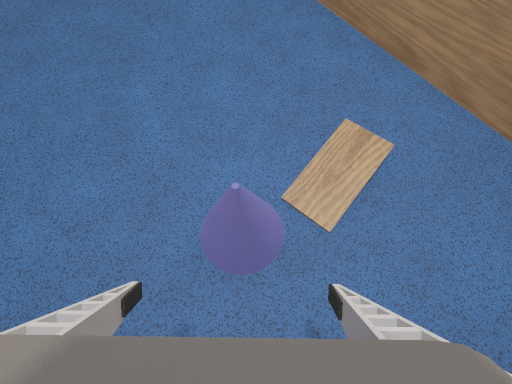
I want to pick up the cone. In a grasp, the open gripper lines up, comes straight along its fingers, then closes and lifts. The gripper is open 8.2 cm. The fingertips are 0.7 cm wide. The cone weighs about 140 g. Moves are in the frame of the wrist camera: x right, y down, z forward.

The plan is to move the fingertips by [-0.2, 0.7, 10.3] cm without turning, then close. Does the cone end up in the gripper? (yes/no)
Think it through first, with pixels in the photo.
Open fingertips: [193, 252] and [291, 253]
Their height above the table: 2.1 cm
Way in: clear.
The fingers overlap it by 0.6 cm from their tips.
They meet a corner or a slope.
That's too steep for friction to hold.
Answer: no
